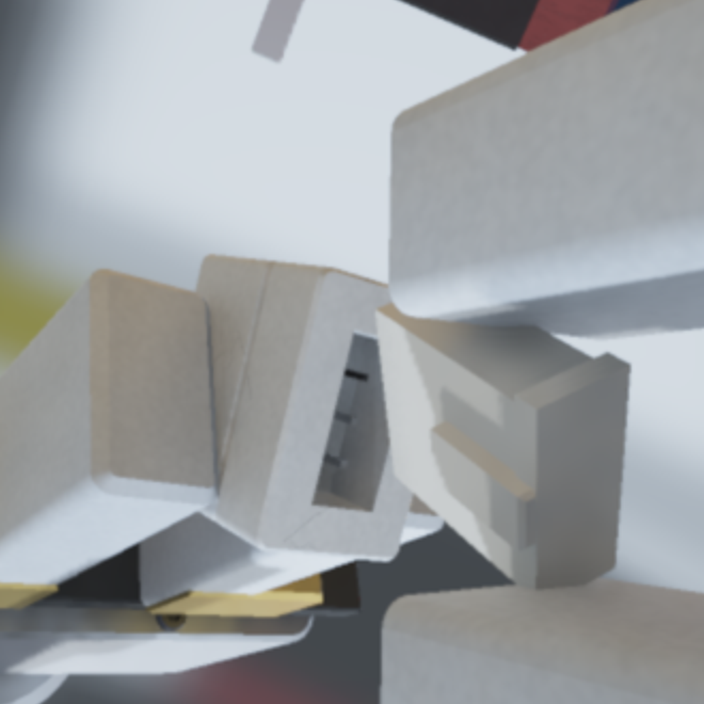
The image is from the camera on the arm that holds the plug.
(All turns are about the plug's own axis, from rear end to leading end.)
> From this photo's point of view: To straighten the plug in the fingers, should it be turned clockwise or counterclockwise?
Clockwise
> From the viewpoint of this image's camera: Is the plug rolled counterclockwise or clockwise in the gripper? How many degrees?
Counterclockwise, 27 deg
